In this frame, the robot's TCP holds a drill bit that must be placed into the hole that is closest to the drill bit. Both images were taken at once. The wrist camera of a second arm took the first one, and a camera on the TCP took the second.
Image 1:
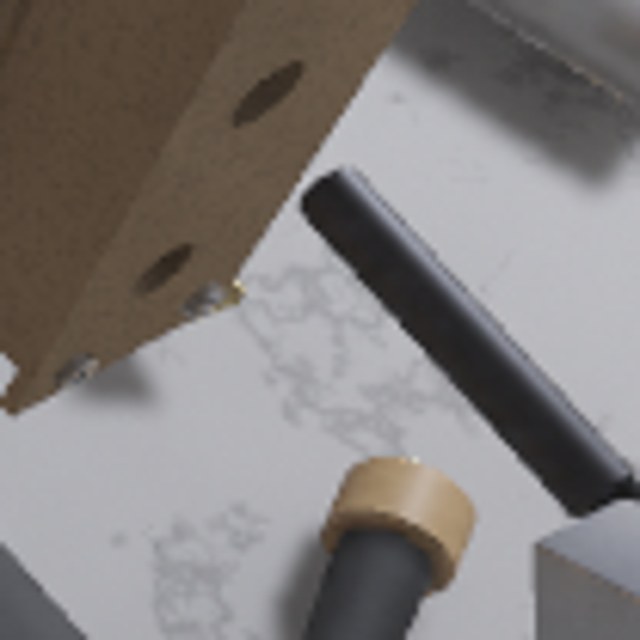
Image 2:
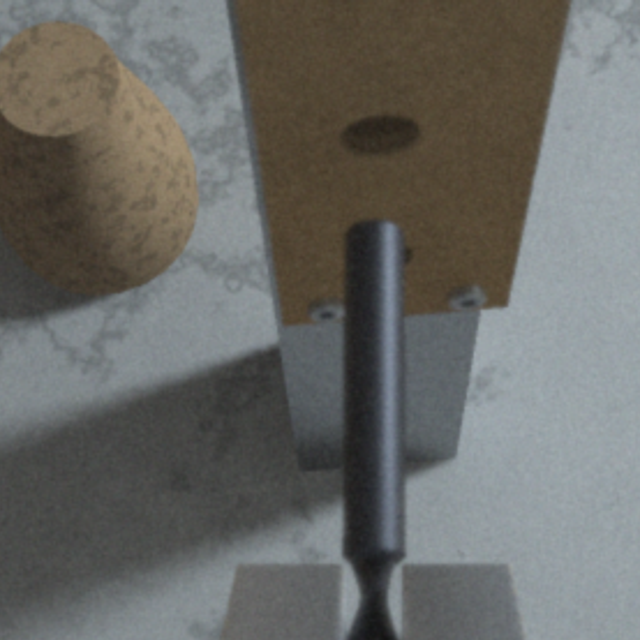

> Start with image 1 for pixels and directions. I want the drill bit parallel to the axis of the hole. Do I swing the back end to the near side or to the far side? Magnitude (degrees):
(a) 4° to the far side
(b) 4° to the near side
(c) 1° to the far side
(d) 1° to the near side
a
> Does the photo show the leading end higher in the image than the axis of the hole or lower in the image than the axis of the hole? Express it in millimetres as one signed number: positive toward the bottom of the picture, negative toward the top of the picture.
2.3
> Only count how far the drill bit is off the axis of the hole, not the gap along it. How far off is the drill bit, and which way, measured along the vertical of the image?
2.3 mm toward the bottom
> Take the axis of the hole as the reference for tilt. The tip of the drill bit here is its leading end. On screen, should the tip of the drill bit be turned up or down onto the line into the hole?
down
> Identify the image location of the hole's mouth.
(268, 93)
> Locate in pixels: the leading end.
(323, 185)
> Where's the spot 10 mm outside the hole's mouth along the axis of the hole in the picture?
(355, 175)
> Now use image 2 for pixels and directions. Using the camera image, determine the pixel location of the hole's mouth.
(380, 136)
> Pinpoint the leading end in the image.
(374, 229)
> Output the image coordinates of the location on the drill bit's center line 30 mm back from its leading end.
(374, 531)
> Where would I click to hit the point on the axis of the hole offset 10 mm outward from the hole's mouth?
(390, 231)
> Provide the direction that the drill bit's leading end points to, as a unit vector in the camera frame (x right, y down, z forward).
[0.00, -0.97, 0.25]
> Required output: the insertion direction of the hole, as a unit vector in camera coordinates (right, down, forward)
[-0.09, -0.97, 0.24]
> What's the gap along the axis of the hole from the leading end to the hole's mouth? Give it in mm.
8.8 mm
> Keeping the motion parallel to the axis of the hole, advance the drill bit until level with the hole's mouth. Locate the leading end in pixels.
(366, 147)
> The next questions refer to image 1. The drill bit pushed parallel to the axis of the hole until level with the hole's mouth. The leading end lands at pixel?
(248, 114)
